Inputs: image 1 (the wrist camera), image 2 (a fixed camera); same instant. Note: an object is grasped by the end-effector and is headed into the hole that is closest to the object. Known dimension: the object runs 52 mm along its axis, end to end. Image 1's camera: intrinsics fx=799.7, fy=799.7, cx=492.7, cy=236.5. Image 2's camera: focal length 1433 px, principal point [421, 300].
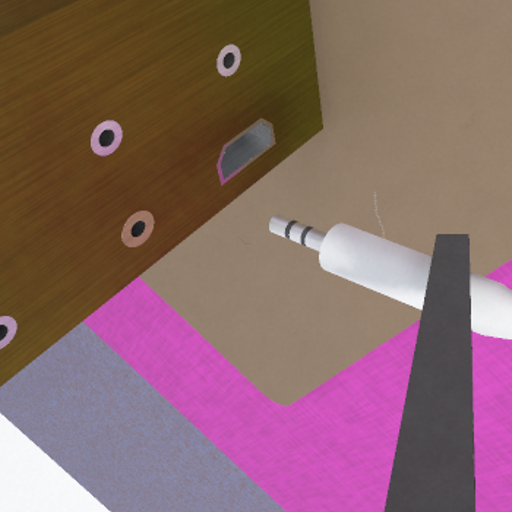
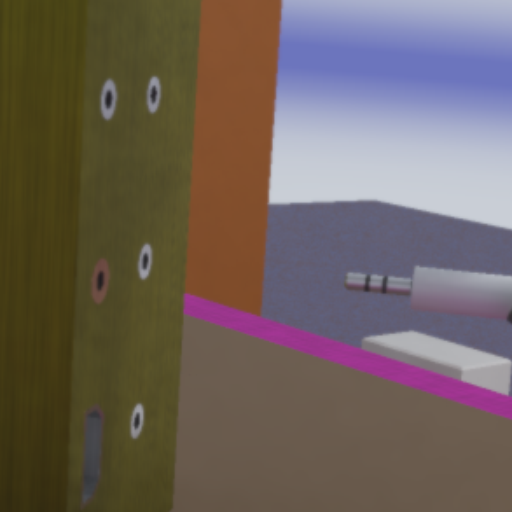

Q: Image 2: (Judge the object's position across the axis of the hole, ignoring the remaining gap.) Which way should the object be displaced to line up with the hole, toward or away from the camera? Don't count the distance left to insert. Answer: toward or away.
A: away

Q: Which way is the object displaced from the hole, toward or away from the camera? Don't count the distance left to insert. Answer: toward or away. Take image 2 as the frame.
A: toward

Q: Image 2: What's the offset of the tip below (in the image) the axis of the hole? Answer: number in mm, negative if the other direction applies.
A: -0.8

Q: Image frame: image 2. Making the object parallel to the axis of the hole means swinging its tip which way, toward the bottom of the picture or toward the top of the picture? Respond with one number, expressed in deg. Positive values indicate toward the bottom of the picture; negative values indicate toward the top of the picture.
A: -1

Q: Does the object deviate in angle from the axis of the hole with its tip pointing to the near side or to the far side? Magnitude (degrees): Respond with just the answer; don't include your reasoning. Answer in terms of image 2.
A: 5° to the near side

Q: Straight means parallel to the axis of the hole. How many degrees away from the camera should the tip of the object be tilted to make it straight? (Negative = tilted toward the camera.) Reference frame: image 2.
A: 5°
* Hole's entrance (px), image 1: [106, 138]
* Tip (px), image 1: [273, 222]
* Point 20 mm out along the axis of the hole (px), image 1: [182, 173]
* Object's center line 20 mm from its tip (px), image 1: [363, 258]
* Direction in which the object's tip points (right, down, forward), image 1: [-0.88, -0.31, 0.37]
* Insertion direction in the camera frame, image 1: [-0.87, -0.38, 0.32]
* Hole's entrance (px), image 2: [145, 261]
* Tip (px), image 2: [345, 280]
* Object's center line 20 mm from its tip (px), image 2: [442, 291]
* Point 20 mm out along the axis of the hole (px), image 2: [237, 272]
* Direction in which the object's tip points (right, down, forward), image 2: [-0.99, -0.10, 0.06]
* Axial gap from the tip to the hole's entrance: 42.9 mm
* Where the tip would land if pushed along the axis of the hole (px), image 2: [144, 257]
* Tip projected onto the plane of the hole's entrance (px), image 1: [103, 142]

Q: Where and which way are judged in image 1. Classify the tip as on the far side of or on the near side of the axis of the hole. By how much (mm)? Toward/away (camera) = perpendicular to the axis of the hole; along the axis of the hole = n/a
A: 0.1 mm to the near side

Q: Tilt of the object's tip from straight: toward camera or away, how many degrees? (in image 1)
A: Away, 4°
